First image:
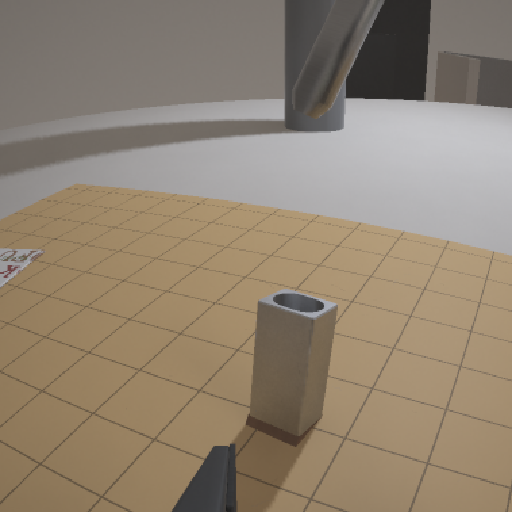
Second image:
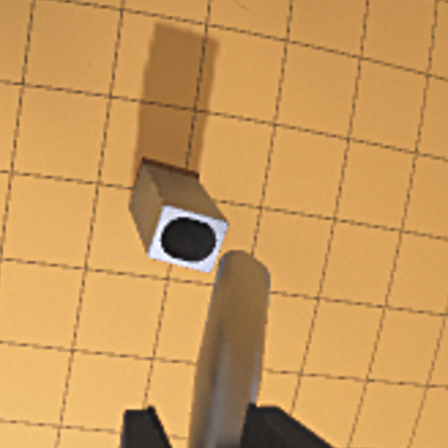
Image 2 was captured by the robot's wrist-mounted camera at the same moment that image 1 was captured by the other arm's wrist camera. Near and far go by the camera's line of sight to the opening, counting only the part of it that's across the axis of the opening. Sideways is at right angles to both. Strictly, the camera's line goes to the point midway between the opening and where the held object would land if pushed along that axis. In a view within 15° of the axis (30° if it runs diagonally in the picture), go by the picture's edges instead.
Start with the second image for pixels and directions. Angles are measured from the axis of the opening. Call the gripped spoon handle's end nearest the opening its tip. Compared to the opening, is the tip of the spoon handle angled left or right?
Right.
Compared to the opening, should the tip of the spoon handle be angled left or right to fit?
Left.
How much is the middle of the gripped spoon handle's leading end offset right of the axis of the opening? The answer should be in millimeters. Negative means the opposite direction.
8.4
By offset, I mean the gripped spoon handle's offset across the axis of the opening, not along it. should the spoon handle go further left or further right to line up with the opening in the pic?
further left
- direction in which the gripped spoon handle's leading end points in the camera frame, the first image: [-0.41, 0.80, 0.45]
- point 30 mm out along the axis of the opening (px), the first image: (309, 199)
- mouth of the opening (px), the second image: (188, 240)
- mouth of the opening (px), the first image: (298, 302)
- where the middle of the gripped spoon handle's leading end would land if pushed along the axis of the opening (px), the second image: (191, 183)
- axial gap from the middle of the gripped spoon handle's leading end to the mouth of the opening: 53.1 mm
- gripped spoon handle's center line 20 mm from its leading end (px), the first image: (340, 38)
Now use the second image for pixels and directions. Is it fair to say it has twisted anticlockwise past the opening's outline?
No
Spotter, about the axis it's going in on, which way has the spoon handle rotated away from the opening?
Clockwise
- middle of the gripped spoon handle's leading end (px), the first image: (304, 114)
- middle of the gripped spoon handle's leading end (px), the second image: (245, 263)
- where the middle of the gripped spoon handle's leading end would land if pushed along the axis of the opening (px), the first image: (283, 321)
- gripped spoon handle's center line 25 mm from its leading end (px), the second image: (235, 328)
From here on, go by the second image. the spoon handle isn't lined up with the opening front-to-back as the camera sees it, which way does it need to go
back, away from the camera
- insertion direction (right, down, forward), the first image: [-0.10, 0.88, 0.47]
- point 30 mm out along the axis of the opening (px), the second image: (213, 287)
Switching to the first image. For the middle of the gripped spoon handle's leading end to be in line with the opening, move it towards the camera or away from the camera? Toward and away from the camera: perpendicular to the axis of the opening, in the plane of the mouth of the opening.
away
